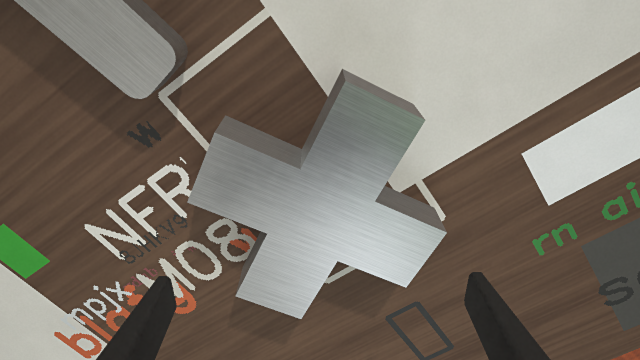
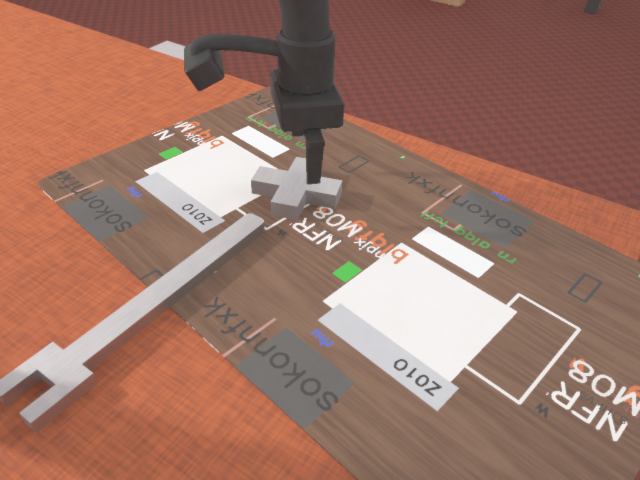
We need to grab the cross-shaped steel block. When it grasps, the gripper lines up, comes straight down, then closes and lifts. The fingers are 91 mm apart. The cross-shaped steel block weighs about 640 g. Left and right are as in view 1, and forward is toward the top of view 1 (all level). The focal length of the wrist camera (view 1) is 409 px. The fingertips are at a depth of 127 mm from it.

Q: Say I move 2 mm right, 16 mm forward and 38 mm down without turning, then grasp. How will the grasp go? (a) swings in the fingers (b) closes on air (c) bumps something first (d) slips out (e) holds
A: c
